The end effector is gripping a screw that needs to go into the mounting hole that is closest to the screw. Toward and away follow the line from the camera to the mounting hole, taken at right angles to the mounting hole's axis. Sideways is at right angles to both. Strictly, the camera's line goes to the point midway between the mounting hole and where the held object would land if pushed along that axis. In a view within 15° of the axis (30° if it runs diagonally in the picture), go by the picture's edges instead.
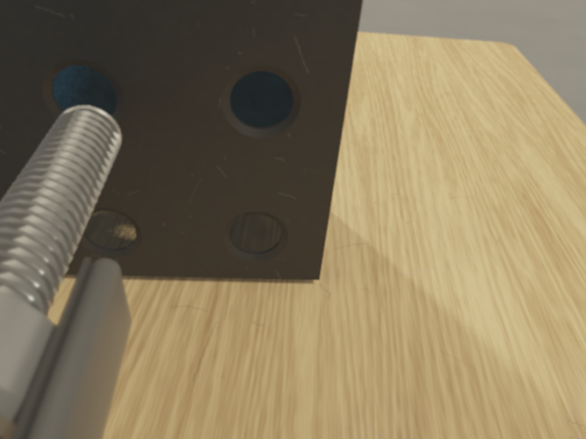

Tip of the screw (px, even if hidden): (90, 133)
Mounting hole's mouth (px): (83, 97)
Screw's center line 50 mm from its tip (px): (6, 283)
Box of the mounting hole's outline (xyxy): [50, 67, 115, 126]
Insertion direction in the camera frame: [0.00, -0.58, 0.81]
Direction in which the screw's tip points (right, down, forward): [0.00, -0.58, 0.81]
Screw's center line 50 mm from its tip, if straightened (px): (5, 283)
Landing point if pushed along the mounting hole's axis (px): (101, 113)
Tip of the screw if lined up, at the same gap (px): (70, 116)
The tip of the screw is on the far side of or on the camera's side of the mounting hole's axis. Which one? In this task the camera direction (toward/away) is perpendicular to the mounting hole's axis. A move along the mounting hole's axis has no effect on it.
Far side
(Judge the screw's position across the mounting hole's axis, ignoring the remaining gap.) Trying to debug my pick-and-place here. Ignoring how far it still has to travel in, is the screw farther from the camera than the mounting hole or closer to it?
Farther
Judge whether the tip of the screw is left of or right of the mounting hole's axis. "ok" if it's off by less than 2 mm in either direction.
Right
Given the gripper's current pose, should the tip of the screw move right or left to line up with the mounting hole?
Left
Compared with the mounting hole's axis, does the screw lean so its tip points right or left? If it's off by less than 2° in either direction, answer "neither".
neither
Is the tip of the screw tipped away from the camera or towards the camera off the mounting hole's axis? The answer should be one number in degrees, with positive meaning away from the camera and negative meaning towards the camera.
0
